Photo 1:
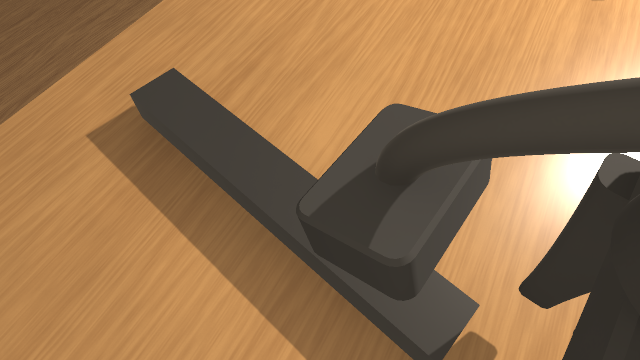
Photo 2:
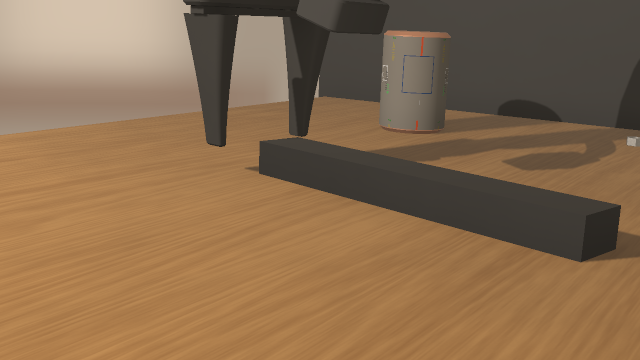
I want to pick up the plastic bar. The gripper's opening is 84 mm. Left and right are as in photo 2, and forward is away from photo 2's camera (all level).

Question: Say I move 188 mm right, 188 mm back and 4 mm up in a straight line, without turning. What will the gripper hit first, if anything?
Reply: Nothing
